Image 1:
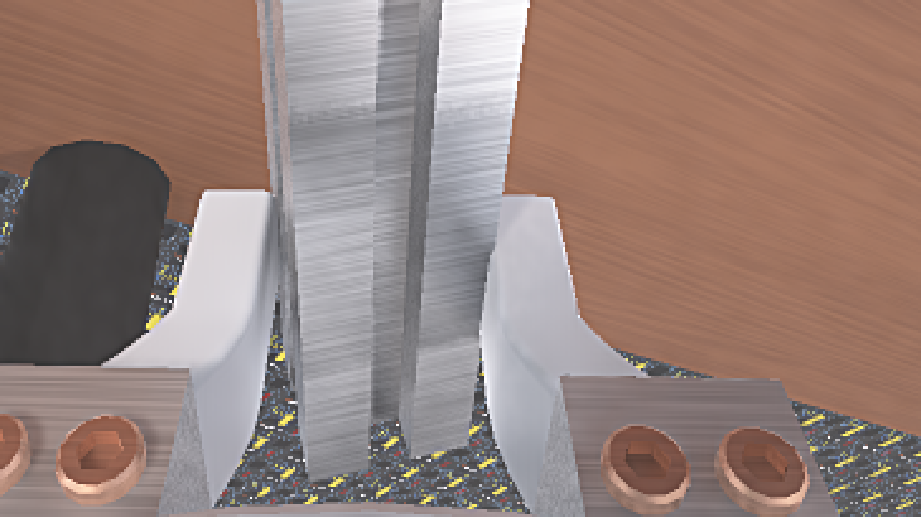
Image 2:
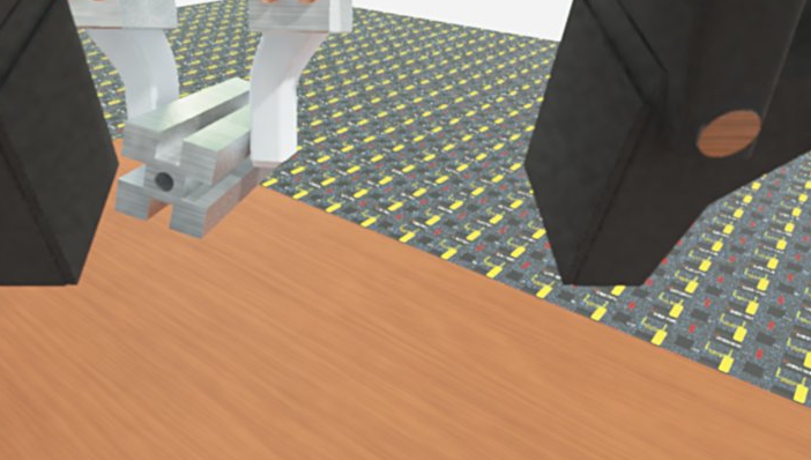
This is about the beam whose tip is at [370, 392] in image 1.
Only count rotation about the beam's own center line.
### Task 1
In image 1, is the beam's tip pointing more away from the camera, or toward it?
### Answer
Away

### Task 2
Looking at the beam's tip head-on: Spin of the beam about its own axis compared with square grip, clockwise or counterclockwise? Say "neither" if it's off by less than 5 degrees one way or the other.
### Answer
Clockwise

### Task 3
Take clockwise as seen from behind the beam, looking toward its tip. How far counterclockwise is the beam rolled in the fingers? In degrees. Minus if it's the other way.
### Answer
15

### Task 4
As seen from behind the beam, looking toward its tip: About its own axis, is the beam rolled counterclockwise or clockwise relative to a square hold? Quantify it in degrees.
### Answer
Counterclockwise, 15 degrees

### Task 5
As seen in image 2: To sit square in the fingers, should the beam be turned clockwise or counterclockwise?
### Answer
Counterclockwise

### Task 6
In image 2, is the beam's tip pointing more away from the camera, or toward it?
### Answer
Toward
